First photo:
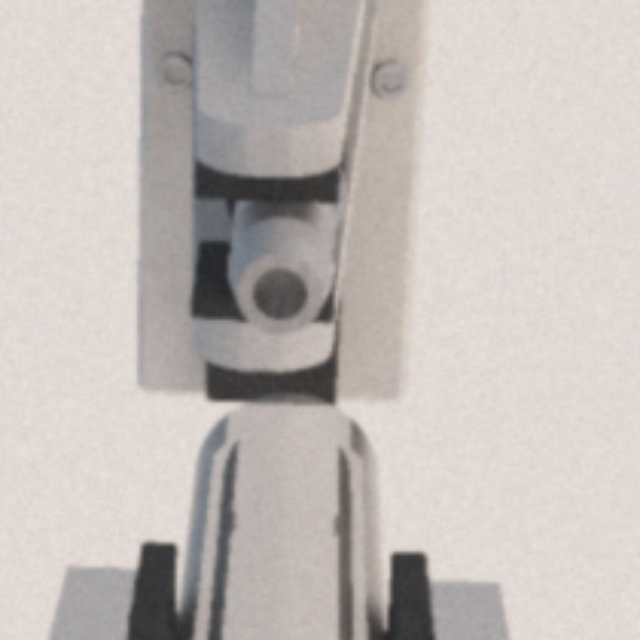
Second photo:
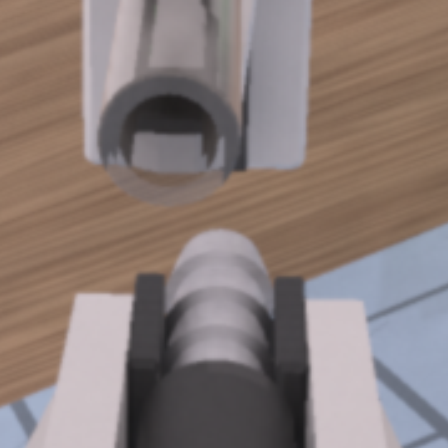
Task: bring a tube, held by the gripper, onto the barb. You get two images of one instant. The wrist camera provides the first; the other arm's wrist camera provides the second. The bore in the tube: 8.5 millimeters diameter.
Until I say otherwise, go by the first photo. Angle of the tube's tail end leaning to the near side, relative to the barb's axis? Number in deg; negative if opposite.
0

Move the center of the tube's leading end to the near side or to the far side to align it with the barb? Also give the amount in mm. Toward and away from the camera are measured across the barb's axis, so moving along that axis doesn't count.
5 mm to the near side

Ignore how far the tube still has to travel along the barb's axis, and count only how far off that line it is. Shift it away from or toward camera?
Toward
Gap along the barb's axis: 24 mm
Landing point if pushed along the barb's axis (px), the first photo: (291, 354)
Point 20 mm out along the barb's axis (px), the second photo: (222, 170)
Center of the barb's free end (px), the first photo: (280, 294)
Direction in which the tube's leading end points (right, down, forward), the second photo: [-0.03, 0.42, -0.90]
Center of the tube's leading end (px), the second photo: (168, 140)
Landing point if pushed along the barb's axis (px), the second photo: (158, 254)
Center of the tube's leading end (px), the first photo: (286, 478)
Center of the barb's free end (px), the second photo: (220, 267)
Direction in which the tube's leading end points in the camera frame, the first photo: [0.03, -0.43, 0.90]
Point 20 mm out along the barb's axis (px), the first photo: (275, 391)

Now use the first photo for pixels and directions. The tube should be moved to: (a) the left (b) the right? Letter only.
a

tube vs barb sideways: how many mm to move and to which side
1 mm, left

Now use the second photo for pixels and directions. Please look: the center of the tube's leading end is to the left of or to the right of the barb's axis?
Left

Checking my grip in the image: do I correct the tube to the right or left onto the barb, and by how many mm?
Right, 5 mm
